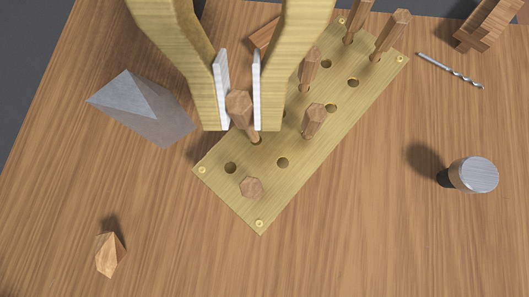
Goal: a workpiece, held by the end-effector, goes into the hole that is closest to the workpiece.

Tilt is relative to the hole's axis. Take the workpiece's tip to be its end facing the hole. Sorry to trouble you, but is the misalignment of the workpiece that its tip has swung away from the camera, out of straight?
Yes
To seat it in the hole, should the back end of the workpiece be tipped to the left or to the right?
right
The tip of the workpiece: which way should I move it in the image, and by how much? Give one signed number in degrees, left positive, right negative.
2°
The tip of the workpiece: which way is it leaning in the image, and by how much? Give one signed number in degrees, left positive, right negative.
-2°
